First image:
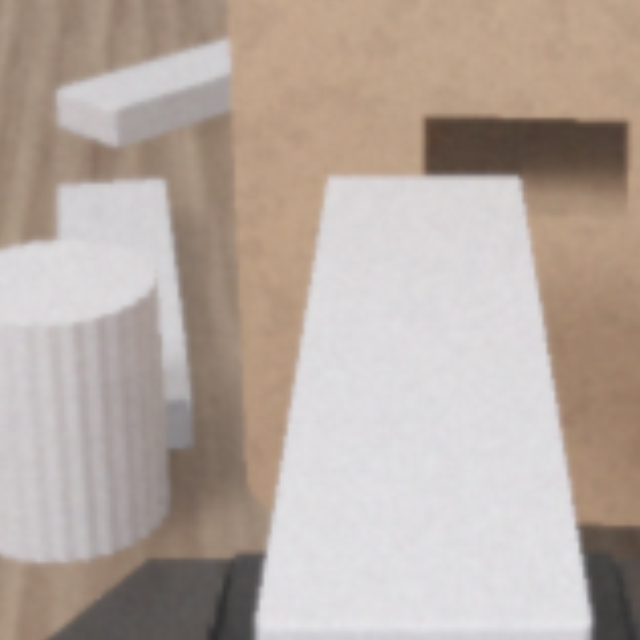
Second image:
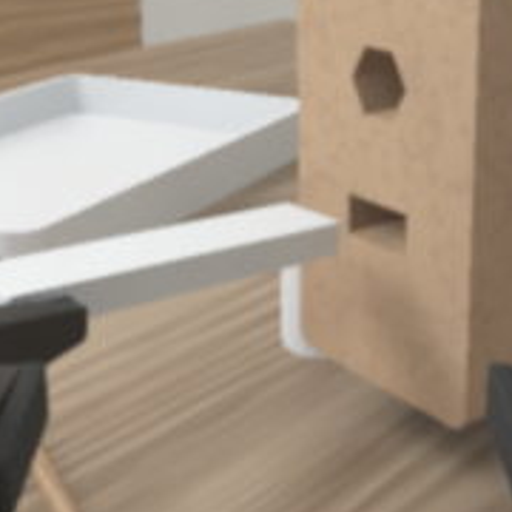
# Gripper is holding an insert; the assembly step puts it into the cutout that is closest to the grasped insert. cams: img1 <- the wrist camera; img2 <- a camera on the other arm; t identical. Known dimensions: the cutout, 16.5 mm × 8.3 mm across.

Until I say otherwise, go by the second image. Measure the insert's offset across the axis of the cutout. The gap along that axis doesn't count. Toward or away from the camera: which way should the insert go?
Toward the camera
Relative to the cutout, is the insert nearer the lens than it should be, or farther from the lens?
Farther
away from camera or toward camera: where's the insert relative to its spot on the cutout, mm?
away from camera, 7.0 mm
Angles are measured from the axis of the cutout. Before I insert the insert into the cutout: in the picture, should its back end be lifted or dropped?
Dropped
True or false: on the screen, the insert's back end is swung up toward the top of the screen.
True
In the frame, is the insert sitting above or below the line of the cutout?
Above
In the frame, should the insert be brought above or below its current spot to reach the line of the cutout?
Below
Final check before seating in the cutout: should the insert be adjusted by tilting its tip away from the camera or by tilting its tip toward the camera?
It should be adjusted by tilting its tip 6° toward the camera.
